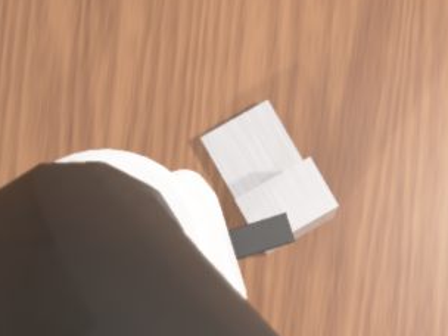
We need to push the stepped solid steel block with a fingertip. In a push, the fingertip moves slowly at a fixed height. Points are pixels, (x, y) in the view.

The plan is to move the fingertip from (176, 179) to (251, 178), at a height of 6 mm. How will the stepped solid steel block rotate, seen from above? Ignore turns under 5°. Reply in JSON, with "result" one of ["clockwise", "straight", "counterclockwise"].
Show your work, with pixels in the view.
In the view, it goes mostly right.
The center of mass is at (279, 195).
The push's line passes above the center of mass.
Pushing right, above the center of mass, turns it clockwise.
Answer: {"result": "clockwise"}
